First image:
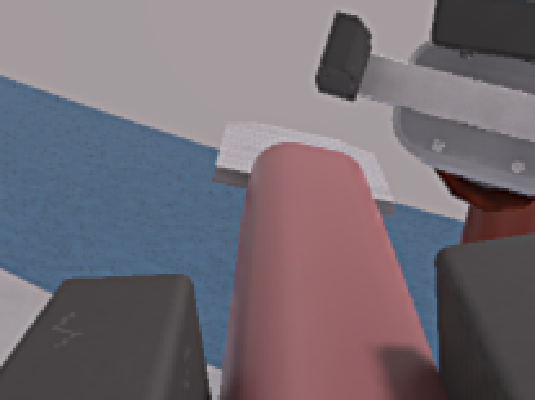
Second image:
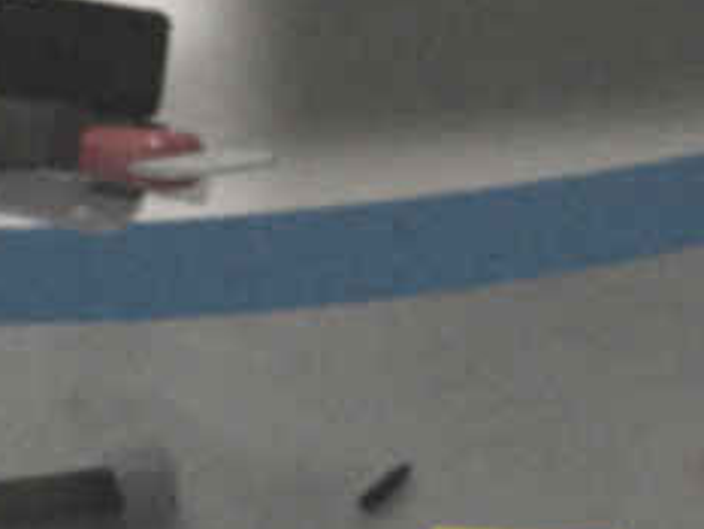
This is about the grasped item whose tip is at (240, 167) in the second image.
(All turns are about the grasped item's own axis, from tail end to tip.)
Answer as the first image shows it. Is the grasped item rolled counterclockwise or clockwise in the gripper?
clockwise

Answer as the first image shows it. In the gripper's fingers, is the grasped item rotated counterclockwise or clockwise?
clockwise

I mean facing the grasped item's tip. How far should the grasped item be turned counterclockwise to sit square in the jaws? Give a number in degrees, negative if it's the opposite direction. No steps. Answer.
-18
